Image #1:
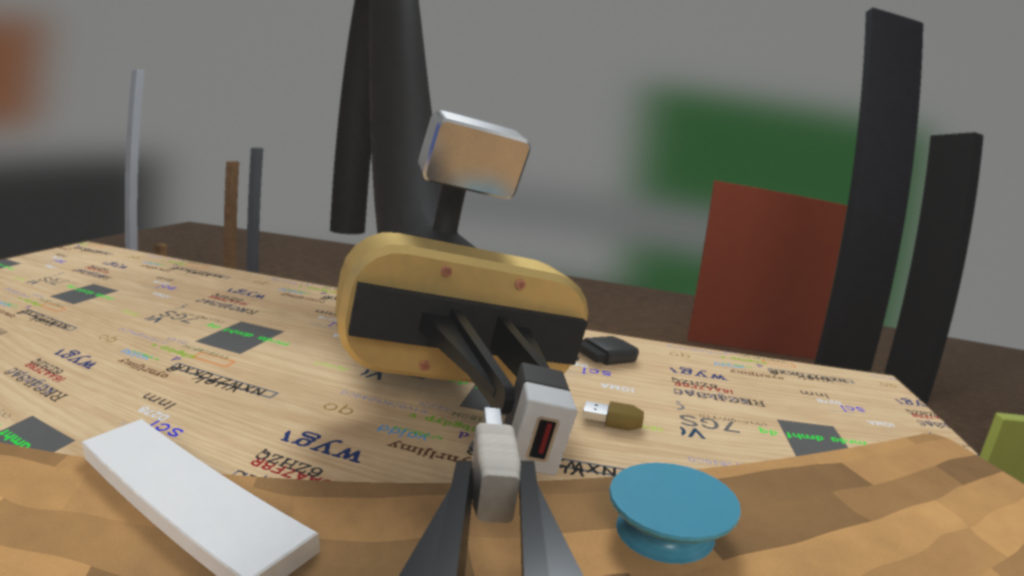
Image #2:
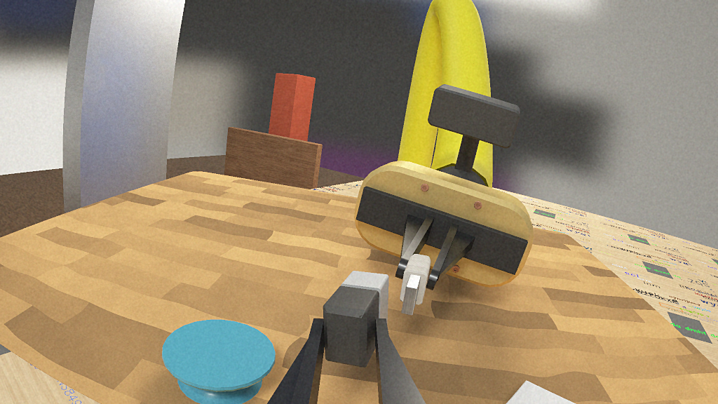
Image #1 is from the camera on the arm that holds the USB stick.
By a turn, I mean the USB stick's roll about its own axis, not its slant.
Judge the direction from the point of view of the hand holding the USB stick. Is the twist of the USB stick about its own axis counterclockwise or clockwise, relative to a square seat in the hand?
Clockwise
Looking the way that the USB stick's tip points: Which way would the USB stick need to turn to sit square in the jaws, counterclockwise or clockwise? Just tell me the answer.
Counterclockwise
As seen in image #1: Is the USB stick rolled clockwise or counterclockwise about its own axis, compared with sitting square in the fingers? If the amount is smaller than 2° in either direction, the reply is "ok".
Clockwise
